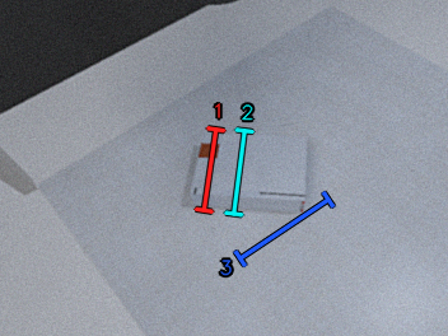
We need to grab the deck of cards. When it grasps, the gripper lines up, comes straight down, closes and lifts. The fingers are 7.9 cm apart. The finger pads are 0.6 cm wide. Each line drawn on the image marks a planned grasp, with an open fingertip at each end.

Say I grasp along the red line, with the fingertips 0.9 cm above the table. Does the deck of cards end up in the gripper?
Yes.
